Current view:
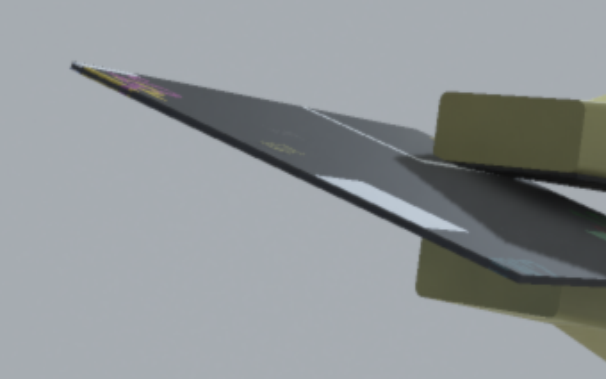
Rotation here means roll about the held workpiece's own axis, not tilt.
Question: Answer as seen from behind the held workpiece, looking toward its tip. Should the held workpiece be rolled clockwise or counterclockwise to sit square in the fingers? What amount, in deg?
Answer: 17° clockwise

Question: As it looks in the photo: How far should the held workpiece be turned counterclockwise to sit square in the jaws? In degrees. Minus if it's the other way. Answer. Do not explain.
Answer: 17

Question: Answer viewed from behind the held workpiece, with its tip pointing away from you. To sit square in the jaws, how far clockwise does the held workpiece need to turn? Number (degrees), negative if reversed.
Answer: 17
